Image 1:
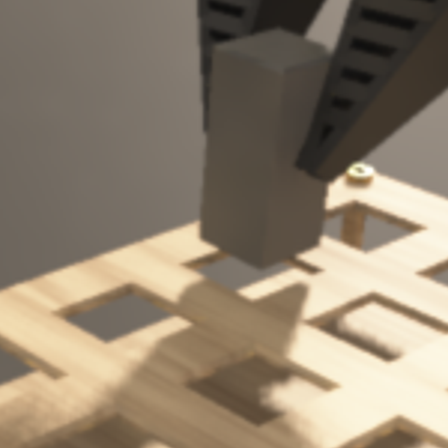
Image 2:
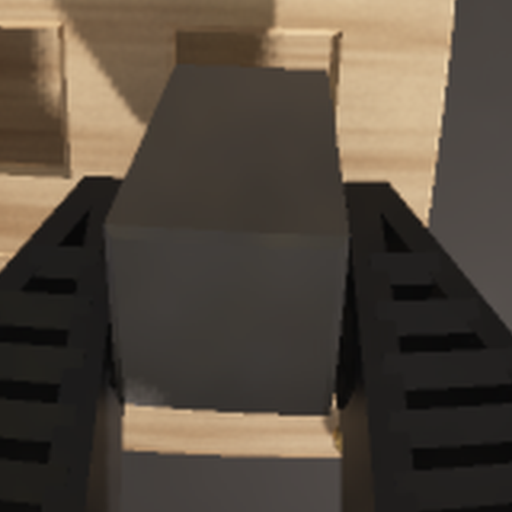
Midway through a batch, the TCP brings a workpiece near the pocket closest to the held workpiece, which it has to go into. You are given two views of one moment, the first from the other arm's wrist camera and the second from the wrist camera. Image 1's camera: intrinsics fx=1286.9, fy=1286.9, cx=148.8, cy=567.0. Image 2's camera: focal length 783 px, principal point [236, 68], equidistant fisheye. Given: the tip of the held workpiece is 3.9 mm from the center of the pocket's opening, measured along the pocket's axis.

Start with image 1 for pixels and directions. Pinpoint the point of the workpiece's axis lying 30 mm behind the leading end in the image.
[277, 82]

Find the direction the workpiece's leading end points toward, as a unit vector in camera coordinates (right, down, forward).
[-0.05, 0.77, 0.63]

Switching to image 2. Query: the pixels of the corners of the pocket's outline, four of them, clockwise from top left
[173, 33], [333, 38], [322, 181], [173, 176]

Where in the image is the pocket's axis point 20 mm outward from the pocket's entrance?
[250, 190]

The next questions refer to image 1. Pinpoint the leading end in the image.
[259, 245]

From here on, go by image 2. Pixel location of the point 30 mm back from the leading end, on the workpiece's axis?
[229, 289]

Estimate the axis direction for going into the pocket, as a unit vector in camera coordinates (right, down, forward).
[0.02, -0.31, 0.95]

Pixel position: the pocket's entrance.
[250, 109]

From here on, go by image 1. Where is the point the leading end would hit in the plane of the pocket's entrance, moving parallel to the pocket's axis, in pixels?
[257, 265]

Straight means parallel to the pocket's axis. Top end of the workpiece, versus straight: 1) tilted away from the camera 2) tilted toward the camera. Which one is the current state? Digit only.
2

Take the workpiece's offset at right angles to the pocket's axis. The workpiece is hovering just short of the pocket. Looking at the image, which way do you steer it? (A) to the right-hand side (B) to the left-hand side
B

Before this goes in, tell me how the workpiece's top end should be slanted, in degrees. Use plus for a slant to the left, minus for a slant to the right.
+2°

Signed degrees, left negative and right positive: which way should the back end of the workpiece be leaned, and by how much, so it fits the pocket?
-2°

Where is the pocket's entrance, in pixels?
[252, 267]

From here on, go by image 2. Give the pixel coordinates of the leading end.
[250, 134]

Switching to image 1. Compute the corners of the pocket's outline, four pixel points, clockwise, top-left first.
[185, 264], [251, 240], [319, 269], [253, 296]

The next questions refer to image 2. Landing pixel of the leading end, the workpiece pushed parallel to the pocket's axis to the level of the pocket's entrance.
[250, 121]

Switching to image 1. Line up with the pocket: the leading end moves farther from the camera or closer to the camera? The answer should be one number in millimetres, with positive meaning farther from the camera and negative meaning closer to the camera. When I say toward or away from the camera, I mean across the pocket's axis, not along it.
-1.0

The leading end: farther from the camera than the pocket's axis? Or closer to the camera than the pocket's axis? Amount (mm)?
farther, 1.0 mm

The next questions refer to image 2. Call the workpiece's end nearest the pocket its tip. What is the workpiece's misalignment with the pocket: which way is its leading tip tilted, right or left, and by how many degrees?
Right, 3 degrees

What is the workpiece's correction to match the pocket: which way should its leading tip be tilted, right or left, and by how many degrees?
Left, 3 degrees
